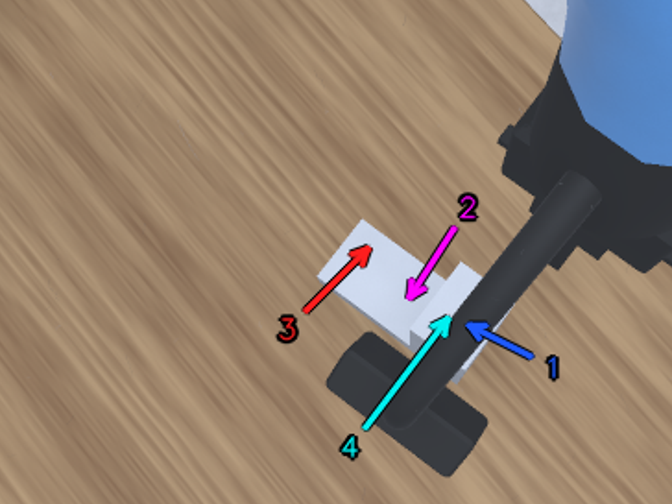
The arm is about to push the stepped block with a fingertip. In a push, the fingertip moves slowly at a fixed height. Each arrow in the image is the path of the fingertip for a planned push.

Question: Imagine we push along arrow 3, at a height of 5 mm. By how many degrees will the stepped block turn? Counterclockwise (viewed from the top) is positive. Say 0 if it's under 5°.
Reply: -35
